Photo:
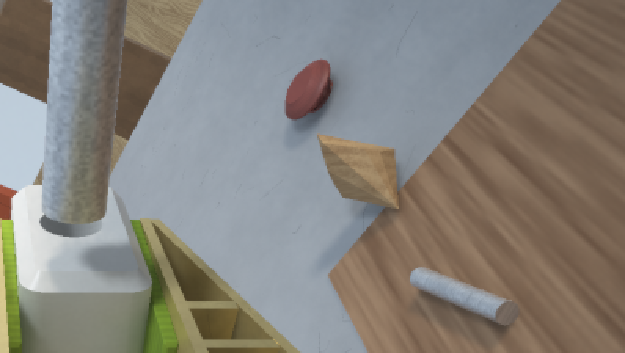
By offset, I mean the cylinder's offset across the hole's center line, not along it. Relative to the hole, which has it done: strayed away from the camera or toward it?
toward
